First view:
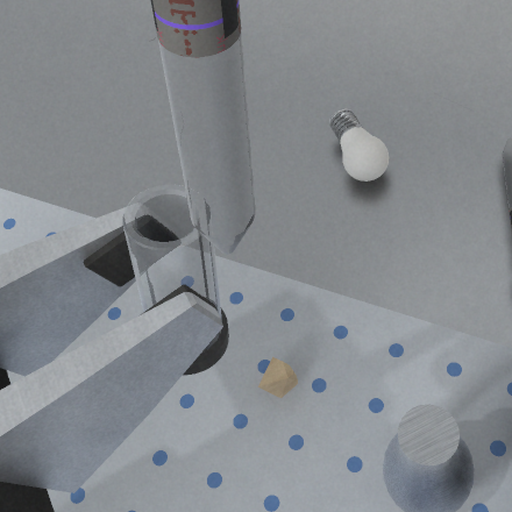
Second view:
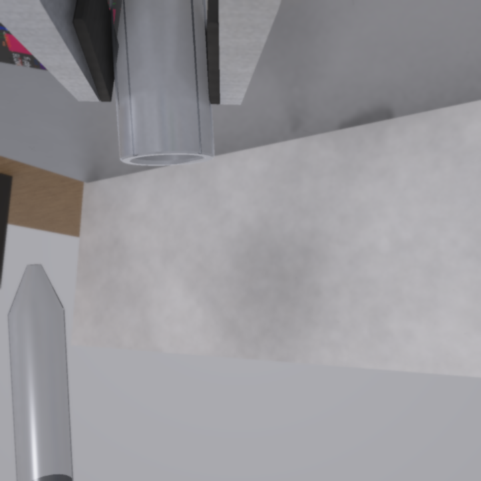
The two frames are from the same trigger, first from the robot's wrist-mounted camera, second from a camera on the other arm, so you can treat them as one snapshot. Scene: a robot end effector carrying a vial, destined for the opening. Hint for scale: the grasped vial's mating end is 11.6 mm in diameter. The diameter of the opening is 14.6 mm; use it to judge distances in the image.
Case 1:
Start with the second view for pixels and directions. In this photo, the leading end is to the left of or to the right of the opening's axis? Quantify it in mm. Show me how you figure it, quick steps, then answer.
Leading end at [34, 264], opening at [168, 160]
Gap along the axis ≈ 21.2 mm
Pushed straight in, it lands at [26, 168]
Its miss has a component of 142.0 px to the left
Scale that way ≈ 4.81 px/mm
Offset = 142.0 / 4.81 = 29.5 mm
=> 29.5 mm left

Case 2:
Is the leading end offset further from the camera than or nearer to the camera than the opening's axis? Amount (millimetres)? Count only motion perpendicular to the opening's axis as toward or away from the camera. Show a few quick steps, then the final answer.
The second view: leading end at [34, 264], opening at [168, 160]
The first view: leading end at [227, 248], opening at [166, 215]
Let g be the gap along the axis, d the offset away from the second view's camera, and s the offset to the right in the second view
s ≈ -29.5 mm
In the second view it looks 21.8 mm out along the axis: 0.99 g + 0.13 d + 0.02 s = 21.8
In the first view it looks 10.1 mm across the axis (right is positive): 1.0 d + 0.01 s = 10.1
Solving: g = 21.3 mm, d = 10.4 mm
=> 10.4 mm further

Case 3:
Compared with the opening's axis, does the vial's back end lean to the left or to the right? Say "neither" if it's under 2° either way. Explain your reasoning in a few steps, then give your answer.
Leading end at [34, 264]
30 mm back along its center line: [41, 399]
If it were straight, that would be at [44, 397]
The difference has a component of 2.9 px to the left
At about 4.88 px/mm, that's 2.9 / 4.88 = 0.6 mm
Its back end leans asin(0.6 / 30) = 1° that way, so its leading end points to the right
=> neither

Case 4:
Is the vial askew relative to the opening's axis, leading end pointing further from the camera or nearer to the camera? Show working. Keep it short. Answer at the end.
Leading end at [34, 264]
30 mm back along its center line: [41, 399]
If it were straight, that would be at [44, 397]
The difference has a component of 1.5 px nearer to the camera
At about 1.73 px/mm, that's 1.5 / 1.73 = 0.9 mm
Its back end leans asin(0.9 / 30) = 2° that way, so its leading end points further from the camera
=> further
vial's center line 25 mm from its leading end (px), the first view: [215, 155]
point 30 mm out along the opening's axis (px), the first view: [149, 117]
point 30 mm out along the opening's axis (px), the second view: [176, 297]
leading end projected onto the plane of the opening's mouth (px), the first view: [233, 311]

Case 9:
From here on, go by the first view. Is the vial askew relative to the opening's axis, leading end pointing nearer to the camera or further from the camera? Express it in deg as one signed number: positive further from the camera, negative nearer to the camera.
+1

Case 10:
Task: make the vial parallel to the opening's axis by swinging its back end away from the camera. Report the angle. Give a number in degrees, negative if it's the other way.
+1
